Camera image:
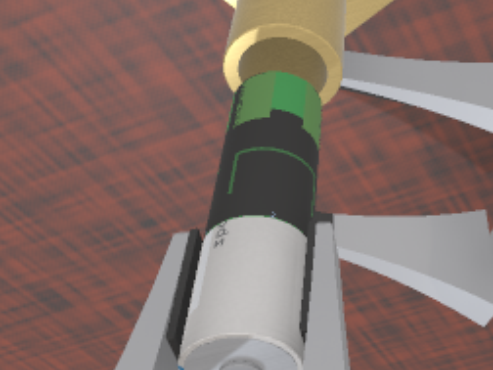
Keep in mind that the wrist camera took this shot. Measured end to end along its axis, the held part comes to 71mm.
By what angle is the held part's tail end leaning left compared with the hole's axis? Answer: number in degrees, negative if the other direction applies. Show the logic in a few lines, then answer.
Tip at x=277, y=105
50 mm back along its center line: x=254, y=275
If it were straight, that would be at x=252, y=281
The difference has a component of 0.9 px right
At about 5.38 px/mm, that's 0.9 / 5.38 = 0.2 mm
Its tail end leans asin(0.2 / 50) = 0° that way
Answer: 0

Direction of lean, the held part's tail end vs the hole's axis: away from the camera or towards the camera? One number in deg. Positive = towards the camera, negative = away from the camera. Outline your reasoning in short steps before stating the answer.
If it were straight, the held part would be seen about 42° from end-on
It's seen about 40° from end-on
Its tail end leans 42 - 40 = 2° towards the camera, so its tip points away from the camera
Answer: +2

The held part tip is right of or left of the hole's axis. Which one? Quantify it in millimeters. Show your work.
Tip at x=277, y=105, hole at x=283, y=72
Gap along the axis ≈ 12.9 mm
Pushed straight in, it lands at x=282, y=71
Its miss has a component of 0.3 px left
Scale that way ≈ 4.06 px/mm
Offset = 0.3 / 4.06 = 0.1 mm
Answer: Left, 0.1 mm

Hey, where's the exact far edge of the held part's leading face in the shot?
x=273, y=137

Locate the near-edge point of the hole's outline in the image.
x=287, y=37

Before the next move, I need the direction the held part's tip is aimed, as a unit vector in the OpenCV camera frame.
[-0.05, -0.63, 0.77]

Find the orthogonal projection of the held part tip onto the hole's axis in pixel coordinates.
x=278, y=107
